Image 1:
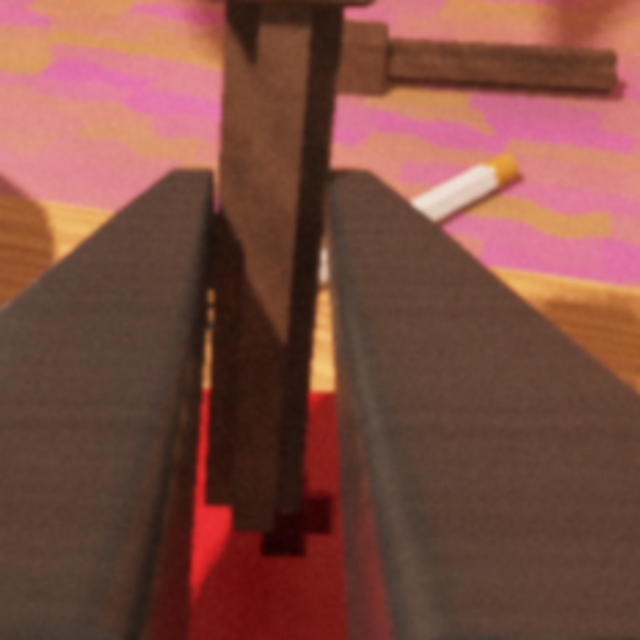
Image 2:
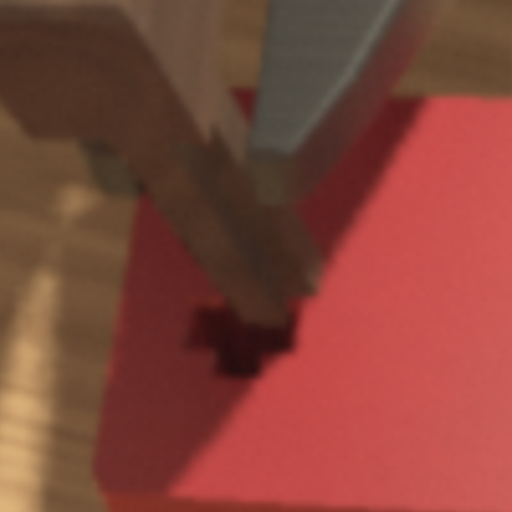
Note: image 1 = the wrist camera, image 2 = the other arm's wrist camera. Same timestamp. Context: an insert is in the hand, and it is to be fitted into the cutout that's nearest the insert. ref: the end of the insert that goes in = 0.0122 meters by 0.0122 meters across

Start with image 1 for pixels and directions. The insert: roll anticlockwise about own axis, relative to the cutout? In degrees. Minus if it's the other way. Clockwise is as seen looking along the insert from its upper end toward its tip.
0

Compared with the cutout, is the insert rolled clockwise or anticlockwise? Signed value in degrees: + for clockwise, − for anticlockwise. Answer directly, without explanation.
0

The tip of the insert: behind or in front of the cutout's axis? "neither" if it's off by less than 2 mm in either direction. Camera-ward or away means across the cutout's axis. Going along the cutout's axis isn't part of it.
in front

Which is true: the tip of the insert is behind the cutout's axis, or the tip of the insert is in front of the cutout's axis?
in front
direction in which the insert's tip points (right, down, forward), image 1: [-0.05, 0.93, 0.35]
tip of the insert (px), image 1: (251, 499)
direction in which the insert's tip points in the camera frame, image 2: [0.10, 0.31, 0.95]
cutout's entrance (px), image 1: (282, 511)
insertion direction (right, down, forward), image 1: [0.02, 0.87, 0.50]
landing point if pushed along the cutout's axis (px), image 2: (279, 301)

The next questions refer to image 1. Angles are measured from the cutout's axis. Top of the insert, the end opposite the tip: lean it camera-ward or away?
Camera-ward

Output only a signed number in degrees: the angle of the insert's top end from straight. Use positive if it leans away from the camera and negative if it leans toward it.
9
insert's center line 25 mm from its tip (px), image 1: (262, 329)

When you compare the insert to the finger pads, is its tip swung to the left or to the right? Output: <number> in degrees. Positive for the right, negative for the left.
-3
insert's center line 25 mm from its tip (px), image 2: (226, 207)
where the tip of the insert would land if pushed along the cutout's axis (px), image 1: (251, 534)

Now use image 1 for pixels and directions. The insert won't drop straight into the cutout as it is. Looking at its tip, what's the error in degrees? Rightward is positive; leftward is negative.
-3°
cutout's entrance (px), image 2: (242, 327)
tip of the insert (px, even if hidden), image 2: (272, 277)

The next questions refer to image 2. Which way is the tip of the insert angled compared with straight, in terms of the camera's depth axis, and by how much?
Away from the camera, 7°

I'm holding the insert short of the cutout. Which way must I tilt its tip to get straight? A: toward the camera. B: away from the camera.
A

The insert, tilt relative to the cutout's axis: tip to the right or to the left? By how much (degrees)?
6 deg right

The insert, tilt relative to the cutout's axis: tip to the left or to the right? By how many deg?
6 deg right
